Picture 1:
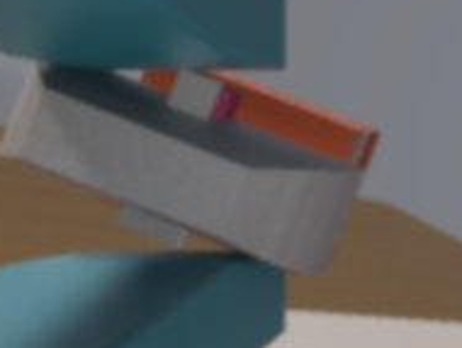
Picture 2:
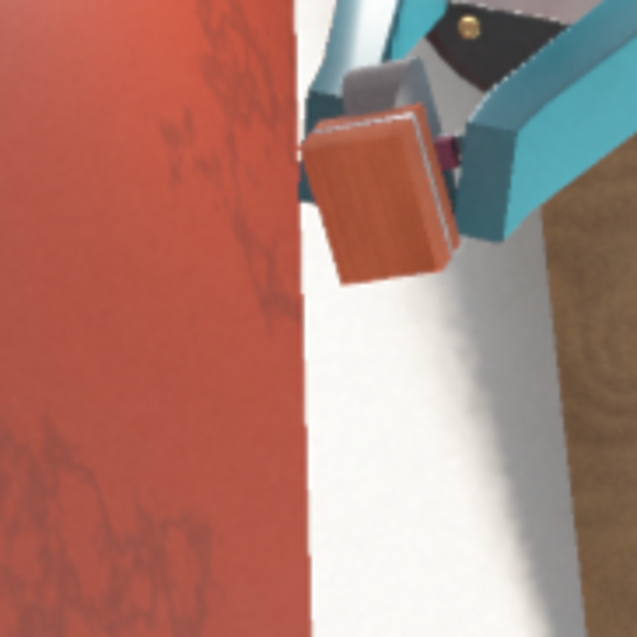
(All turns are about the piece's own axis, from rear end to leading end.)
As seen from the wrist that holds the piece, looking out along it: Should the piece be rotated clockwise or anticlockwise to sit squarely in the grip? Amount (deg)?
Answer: Anticlockwise, 21.6 degrees
